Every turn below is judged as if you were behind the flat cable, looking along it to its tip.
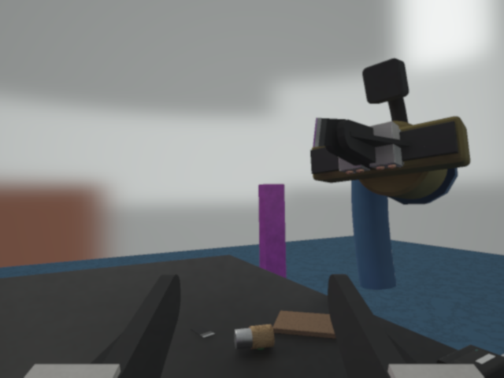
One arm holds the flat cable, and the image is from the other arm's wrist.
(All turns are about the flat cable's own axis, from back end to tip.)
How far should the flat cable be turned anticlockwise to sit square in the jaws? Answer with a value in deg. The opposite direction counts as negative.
-18

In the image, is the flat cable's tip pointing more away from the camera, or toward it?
toward

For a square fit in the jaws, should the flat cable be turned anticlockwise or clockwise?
clockwise
